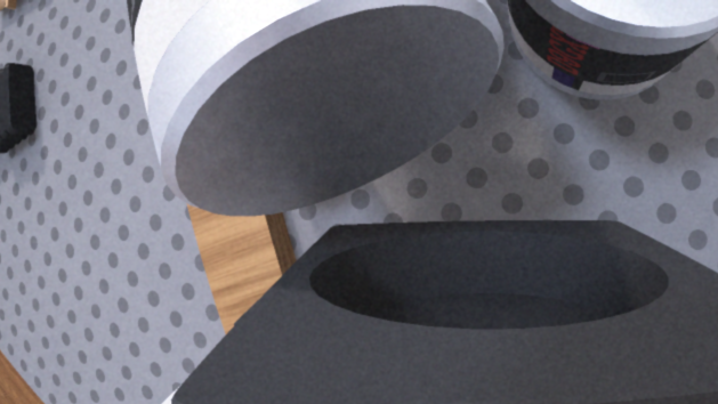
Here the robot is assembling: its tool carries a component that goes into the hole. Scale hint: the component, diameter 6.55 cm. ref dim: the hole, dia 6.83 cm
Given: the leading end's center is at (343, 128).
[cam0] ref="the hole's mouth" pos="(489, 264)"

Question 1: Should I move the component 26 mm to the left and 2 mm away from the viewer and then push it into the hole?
Not yet. That move goes the wrong way. Swing the component's rear end 23 degrees to the right and 25 degrees toward the viewer, pivoting on its leading end. Move the component 26 mm to the right and 2 mm away from the viewer. Then slide it straight in.
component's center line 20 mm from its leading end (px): (308, 48)
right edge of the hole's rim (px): (651, 260)
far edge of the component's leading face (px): (384, 175)
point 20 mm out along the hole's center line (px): (489, 159)
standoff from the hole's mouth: 26 mm
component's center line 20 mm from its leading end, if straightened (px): (343, 20)
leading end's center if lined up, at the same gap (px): (489, 125)
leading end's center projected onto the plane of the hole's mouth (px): (350, 271)
